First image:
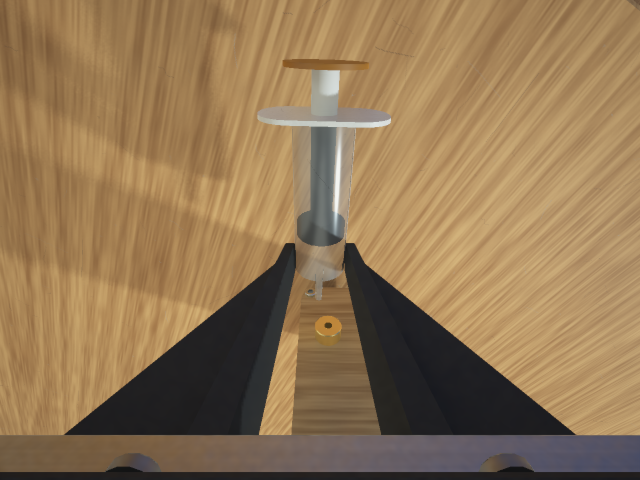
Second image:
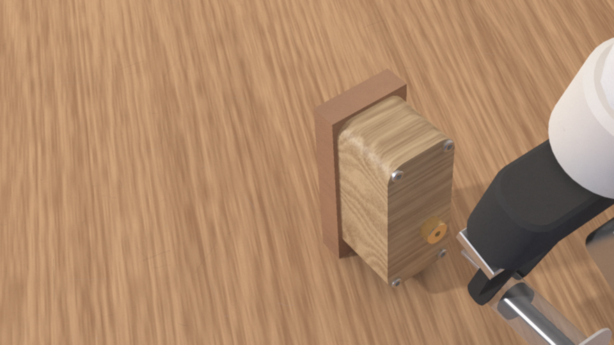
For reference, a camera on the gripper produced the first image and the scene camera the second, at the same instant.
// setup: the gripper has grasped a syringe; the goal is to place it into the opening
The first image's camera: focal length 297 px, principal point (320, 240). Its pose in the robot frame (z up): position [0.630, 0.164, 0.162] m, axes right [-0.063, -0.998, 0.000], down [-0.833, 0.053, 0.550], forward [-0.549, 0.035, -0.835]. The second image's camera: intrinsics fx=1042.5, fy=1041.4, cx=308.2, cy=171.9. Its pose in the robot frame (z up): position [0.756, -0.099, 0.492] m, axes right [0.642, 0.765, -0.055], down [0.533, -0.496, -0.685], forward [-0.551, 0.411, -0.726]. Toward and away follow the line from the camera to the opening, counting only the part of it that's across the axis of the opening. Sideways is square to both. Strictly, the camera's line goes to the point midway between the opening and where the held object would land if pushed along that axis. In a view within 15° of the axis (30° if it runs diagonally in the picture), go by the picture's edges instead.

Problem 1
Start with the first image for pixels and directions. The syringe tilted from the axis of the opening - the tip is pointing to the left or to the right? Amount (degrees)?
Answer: Left, 1 degree
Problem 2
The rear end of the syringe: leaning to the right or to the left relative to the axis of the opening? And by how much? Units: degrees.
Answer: Right, 1 degree
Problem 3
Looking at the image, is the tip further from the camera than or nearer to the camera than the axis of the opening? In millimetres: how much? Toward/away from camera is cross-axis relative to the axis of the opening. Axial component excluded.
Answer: Further, 4 mm
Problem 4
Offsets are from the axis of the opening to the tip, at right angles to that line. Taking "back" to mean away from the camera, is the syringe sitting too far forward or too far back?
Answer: too far back
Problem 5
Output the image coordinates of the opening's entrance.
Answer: (328, 325)
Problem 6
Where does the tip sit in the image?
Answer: (318, 298)
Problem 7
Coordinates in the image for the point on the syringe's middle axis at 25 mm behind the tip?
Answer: (319, 257)
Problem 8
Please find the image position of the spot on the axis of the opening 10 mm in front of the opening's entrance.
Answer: (328, 311)
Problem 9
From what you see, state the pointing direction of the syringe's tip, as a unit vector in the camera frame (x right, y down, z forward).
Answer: [-0.02, 0.83, 0.55]
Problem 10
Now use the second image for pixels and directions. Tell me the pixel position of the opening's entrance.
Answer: (437, 234)
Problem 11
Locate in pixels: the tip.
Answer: (462, 251)
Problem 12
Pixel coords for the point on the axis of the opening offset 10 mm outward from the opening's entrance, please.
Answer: (450, 245)
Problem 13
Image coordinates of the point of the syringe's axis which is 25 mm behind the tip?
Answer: (494, 281)
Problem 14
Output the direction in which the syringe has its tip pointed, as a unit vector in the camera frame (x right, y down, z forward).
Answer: [-0.57, -0.57, 0.59]
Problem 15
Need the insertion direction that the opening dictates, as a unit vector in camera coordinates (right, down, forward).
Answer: [-0.59, -0.57, 0.58]
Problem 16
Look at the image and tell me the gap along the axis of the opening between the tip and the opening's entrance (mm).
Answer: 15 mm
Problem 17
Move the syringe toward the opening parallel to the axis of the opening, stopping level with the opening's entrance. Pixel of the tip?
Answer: (444, 234)
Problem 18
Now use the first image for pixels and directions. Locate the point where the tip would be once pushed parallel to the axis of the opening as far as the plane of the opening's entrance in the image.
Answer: (318, 318)
